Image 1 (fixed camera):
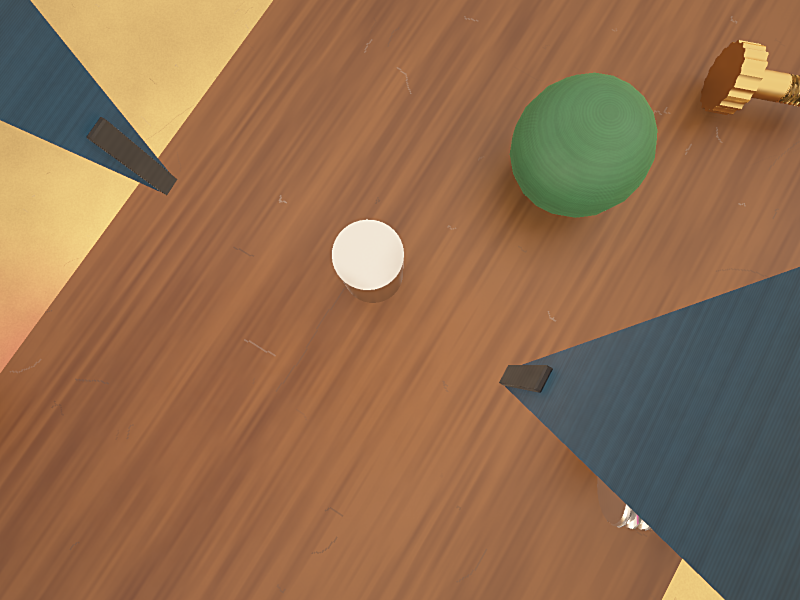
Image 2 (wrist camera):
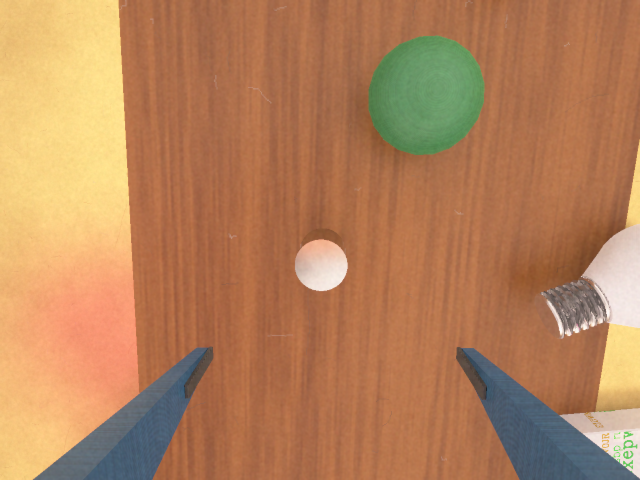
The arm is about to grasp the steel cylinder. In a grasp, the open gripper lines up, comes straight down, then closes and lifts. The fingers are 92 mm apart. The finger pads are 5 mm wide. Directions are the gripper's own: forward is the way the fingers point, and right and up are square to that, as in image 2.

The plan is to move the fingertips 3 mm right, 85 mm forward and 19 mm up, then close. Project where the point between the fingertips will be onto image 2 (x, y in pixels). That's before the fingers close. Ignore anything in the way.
[339, 254]

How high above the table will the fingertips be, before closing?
9 mm

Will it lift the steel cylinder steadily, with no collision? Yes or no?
Yes

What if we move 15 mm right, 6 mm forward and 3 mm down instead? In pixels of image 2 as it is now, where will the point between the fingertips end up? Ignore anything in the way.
[372, 352]

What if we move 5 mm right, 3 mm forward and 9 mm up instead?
[346, 325]
